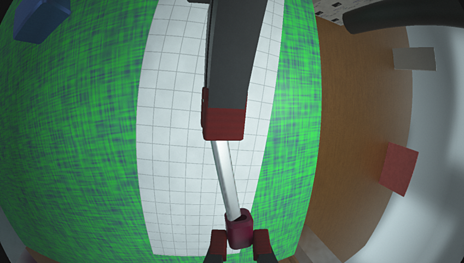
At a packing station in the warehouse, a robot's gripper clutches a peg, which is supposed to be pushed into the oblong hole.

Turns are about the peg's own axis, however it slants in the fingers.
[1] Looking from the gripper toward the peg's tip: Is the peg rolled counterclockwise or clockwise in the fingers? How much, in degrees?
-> Counterclockwise, 25 degrees

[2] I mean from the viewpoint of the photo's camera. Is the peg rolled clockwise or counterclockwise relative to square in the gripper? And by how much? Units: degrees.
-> Counterclockwise, 25 degrees

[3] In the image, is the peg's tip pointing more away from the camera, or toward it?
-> Away

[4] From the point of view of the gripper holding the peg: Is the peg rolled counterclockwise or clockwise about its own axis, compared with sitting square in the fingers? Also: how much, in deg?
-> Counterclockwise, 25 degrees

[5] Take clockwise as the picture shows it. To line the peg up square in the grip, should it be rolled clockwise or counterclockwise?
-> Clockwise
